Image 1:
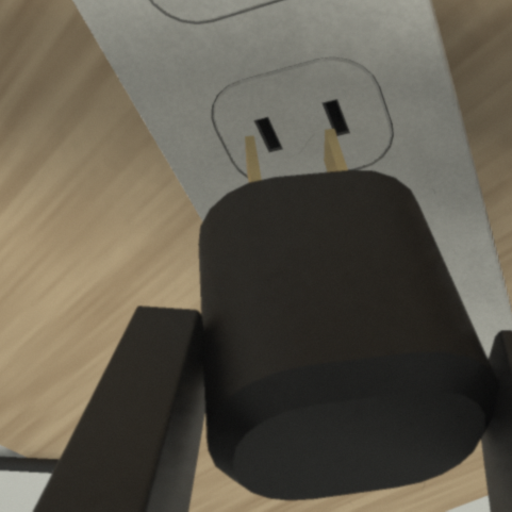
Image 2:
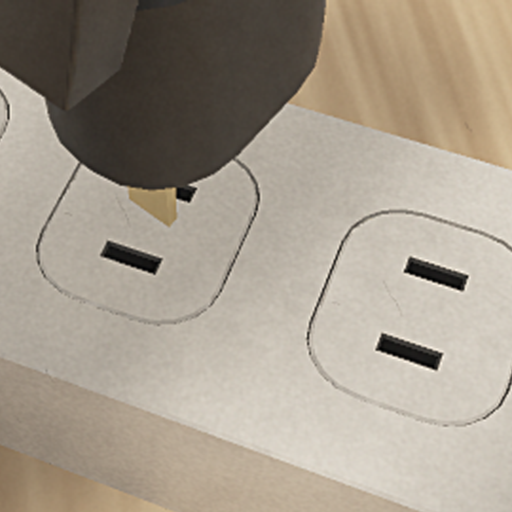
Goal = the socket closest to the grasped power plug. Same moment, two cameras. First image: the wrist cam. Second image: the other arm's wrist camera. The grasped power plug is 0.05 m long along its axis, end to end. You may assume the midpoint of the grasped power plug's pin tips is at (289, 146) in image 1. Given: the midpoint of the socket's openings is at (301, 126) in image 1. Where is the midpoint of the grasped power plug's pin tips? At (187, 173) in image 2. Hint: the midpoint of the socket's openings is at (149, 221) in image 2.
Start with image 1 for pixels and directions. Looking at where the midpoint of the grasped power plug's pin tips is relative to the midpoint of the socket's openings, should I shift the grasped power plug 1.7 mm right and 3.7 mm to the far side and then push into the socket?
Not yet. Tilt the grasped power plug's back end 12° left, pivoting on its leading end. Twist it 20° counterclockwise, as seen from its back end. Then make that move, and guide it straight in.
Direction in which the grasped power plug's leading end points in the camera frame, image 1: [-0.13, -0.58, 0.81]
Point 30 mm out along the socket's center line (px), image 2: (172, 40)
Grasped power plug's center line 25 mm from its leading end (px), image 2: (181, 40)
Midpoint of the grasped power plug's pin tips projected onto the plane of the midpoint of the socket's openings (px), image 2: (178, 231)
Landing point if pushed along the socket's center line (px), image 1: (294, 108)
